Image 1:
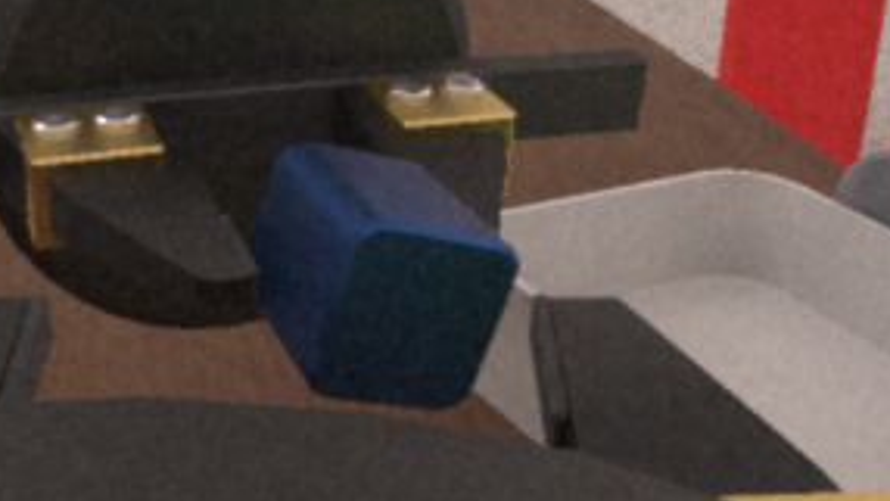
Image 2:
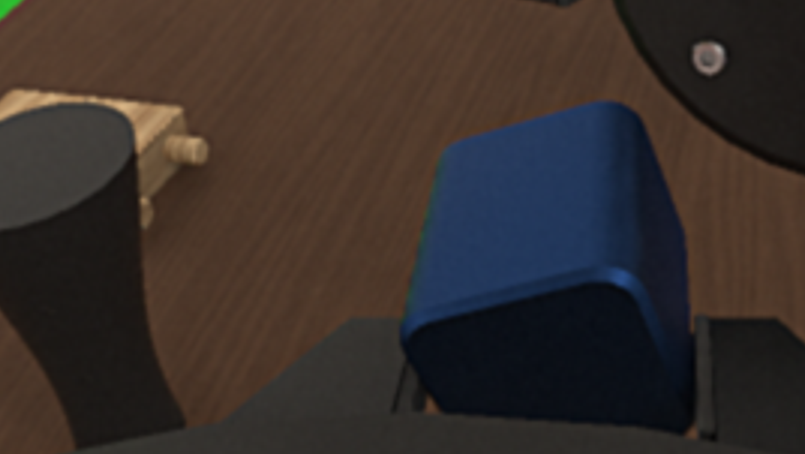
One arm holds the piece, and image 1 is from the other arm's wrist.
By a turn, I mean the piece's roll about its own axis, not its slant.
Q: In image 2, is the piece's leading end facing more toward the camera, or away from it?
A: away
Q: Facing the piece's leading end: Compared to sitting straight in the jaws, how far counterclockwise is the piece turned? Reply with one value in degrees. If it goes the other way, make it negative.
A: -17.5
